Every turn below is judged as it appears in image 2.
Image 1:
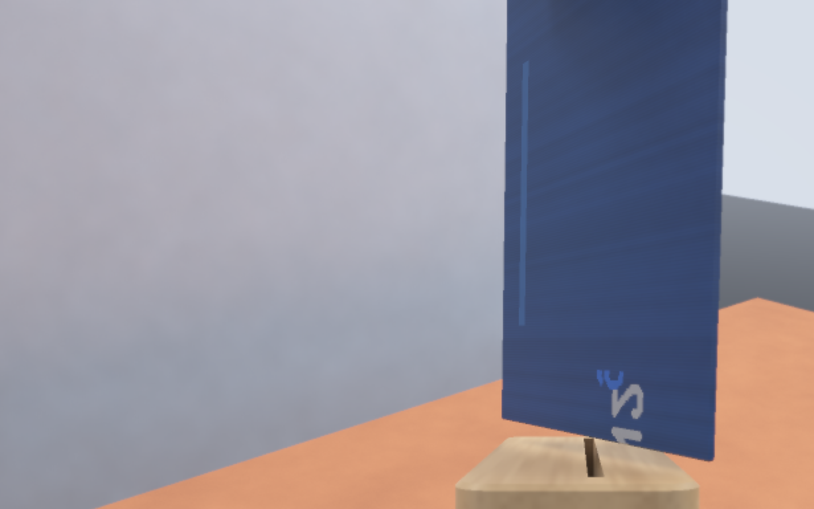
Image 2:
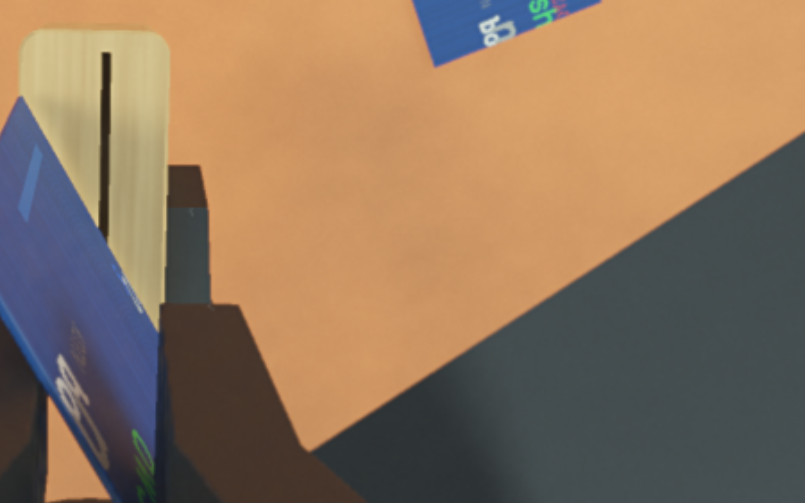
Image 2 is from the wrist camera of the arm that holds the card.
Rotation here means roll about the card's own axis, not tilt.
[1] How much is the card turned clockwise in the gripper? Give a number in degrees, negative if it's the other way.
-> -30

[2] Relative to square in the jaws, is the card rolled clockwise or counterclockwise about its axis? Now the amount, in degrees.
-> 30° counterclockwise
